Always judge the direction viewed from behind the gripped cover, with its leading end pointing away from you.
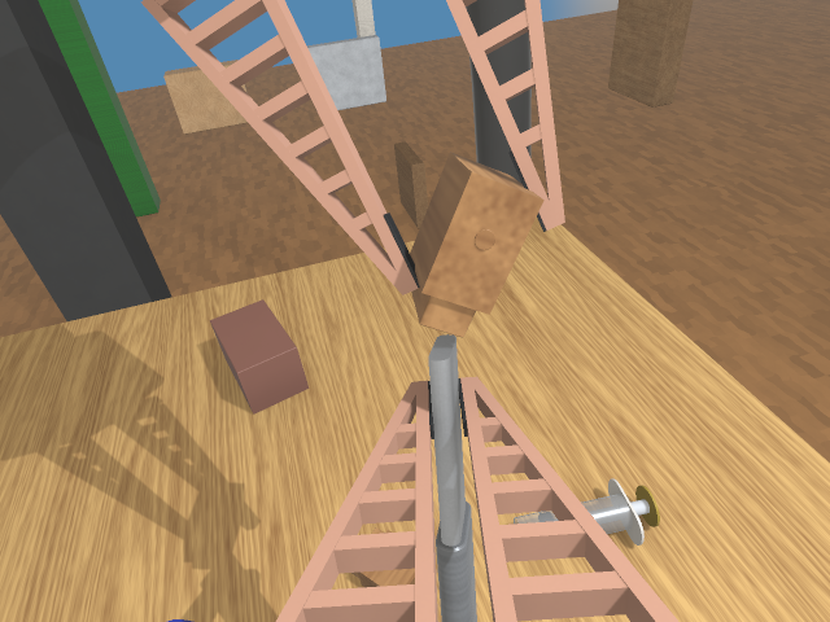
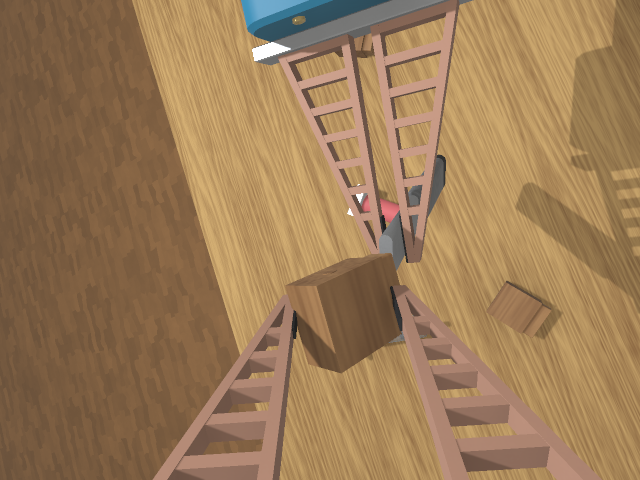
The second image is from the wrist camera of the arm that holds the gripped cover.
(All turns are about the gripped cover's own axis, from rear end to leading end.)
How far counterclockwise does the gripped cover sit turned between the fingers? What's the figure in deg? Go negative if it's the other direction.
15.8
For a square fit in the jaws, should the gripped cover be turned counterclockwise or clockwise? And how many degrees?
Clockwise, 15.8 deg
